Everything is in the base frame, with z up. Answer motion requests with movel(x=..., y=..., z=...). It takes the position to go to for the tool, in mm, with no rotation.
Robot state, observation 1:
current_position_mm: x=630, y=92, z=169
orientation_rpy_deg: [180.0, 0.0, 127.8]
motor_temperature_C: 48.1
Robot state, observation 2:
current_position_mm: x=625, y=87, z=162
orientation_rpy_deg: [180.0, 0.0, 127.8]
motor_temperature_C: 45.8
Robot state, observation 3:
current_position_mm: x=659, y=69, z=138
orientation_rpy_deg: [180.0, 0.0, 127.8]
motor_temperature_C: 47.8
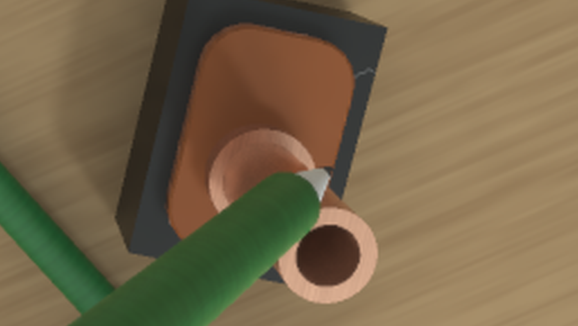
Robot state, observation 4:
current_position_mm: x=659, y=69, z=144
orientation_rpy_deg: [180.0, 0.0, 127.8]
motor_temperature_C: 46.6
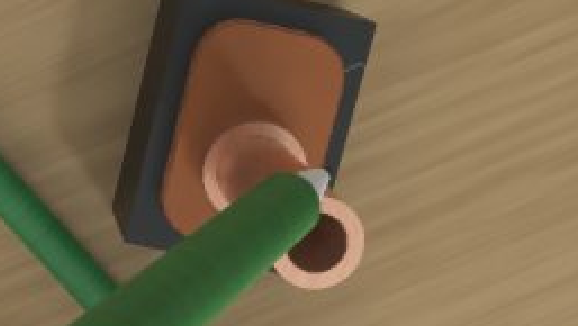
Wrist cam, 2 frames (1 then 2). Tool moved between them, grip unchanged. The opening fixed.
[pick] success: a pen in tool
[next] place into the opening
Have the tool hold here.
movel(x=659, y=69, z=144)

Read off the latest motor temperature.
46.6 C

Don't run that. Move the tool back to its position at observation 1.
movel(x=630, y=92, z=169)
